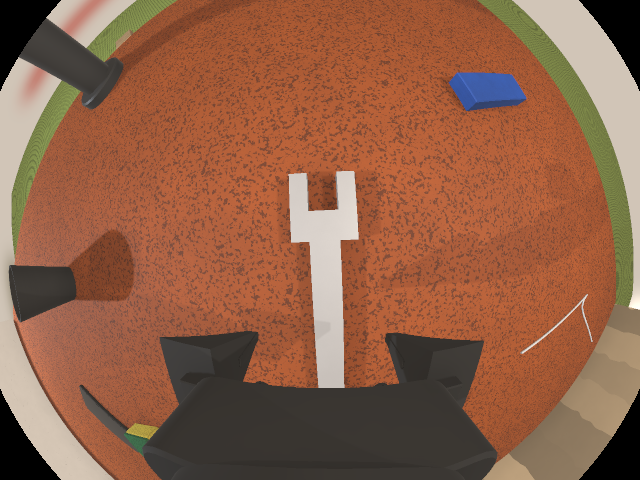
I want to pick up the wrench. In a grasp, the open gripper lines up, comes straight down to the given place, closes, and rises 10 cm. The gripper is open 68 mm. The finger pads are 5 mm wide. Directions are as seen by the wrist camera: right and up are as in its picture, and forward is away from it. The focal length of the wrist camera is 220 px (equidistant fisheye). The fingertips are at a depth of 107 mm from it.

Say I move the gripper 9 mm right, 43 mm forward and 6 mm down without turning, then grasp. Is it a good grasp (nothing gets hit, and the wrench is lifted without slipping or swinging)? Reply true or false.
true
